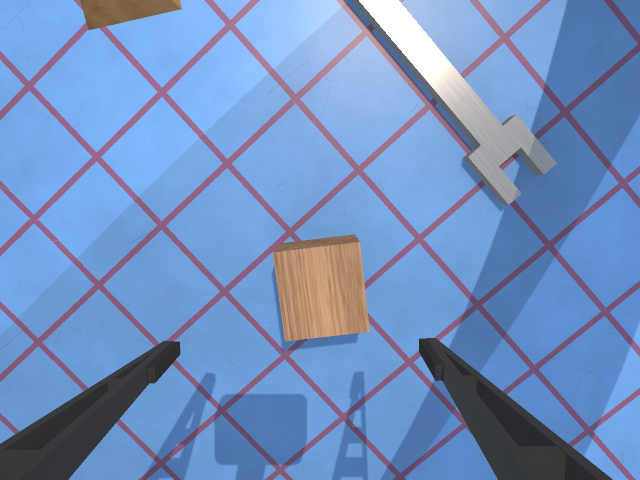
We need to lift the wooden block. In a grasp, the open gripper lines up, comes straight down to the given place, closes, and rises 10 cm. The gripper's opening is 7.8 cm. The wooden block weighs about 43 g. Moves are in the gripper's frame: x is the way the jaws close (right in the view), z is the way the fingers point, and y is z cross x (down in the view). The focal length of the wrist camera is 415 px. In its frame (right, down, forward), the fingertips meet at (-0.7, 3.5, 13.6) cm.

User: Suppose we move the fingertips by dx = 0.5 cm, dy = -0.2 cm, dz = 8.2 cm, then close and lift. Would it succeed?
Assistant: Yes

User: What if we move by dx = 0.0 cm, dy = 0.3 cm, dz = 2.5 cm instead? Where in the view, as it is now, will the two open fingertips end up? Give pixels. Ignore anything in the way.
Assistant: (203, 329) and (404, 327)

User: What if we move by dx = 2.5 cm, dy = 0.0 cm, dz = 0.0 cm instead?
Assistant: (257, 346) and (496, 344)
